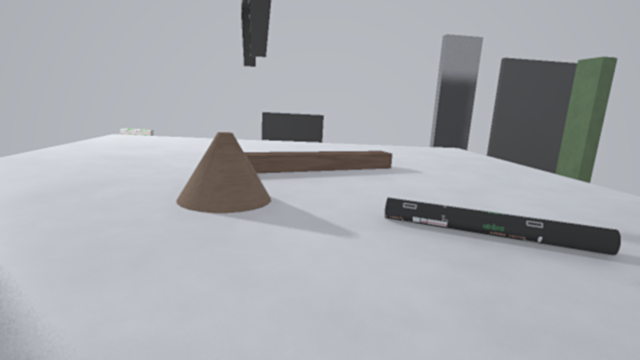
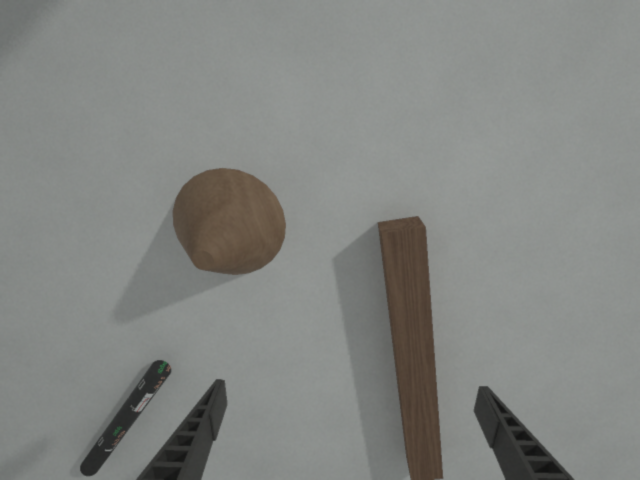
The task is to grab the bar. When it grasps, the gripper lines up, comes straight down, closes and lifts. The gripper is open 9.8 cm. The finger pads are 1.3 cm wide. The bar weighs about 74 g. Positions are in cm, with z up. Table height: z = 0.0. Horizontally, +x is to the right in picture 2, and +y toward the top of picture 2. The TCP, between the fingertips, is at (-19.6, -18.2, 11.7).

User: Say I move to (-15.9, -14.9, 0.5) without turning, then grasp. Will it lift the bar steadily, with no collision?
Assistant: Yes

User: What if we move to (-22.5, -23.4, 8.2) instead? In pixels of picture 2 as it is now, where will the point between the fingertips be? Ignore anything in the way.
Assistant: (289, 417)

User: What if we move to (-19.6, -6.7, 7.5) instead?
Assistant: (354, 78)

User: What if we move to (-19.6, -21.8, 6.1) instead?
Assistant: (343, 368)

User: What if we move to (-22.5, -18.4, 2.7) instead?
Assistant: (297, 286)

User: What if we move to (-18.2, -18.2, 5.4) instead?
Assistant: (369, 307)

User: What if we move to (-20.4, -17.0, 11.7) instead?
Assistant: (330, 371)

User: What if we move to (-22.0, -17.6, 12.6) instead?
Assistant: (285, 402)

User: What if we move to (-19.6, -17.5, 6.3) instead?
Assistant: (345, 305)
